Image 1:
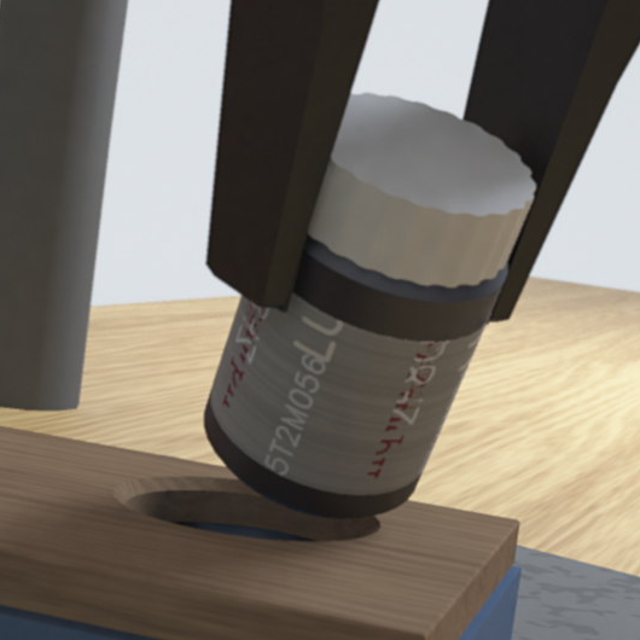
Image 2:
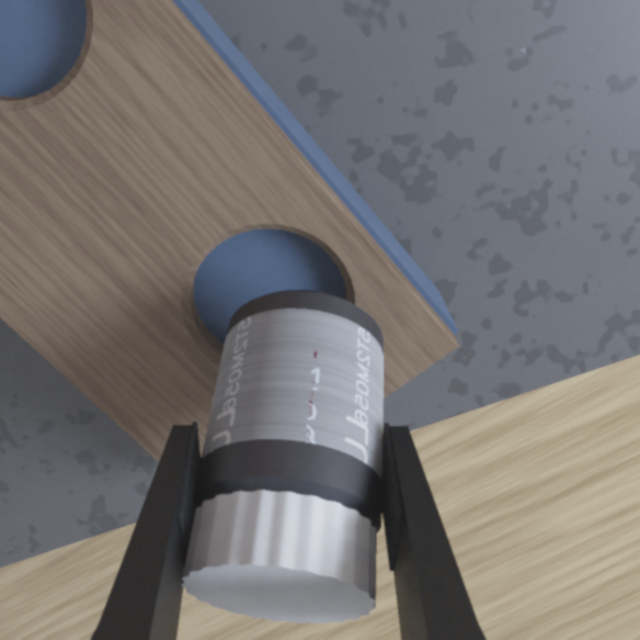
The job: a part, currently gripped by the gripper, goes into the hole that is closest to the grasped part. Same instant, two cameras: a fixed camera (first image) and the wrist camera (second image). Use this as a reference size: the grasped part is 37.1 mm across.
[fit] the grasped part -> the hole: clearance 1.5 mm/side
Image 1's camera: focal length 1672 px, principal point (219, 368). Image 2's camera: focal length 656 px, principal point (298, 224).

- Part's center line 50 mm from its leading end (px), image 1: (405, 192)
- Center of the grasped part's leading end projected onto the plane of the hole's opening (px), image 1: (301, 509)
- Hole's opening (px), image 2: (268, 305)
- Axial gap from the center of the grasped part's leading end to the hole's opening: 9.7 mm

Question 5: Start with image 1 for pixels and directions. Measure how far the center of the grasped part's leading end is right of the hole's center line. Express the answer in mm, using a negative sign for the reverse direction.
+8.9

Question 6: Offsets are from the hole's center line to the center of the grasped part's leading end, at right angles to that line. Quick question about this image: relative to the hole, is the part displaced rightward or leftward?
It's displaced rightward.
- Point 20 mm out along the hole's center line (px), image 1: (262, 386)
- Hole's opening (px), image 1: (247, 506)

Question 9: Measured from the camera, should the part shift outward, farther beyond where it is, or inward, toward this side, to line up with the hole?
Inward

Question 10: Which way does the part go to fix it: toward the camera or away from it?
Toward the camera, 3.6 mm.

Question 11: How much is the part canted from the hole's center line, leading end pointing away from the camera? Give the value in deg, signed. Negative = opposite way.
+26

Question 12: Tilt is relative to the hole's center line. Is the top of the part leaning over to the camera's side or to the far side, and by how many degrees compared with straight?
To the camera's side, 26 degrees.
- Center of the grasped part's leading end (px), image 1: (308, 451)
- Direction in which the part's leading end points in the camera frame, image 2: [0.10, -0.72, 0.69]
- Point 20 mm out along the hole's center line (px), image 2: (265, 346)

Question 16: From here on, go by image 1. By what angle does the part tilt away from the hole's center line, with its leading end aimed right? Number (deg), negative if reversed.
-10

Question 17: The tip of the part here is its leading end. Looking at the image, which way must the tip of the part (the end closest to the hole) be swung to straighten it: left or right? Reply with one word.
right
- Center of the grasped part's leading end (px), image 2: (305, 332)
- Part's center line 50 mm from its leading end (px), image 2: (282, 554)
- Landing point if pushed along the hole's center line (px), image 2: (305, 313)

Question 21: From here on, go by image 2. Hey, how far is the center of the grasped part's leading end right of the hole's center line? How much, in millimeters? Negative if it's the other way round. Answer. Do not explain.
+9.4

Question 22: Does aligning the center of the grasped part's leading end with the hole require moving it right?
No
